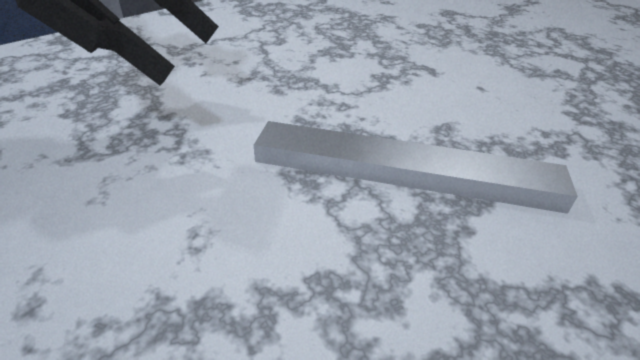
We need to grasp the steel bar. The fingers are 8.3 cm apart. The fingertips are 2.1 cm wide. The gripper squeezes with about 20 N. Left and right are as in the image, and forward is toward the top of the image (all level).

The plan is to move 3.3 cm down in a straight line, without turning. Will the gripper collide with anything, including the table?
No.
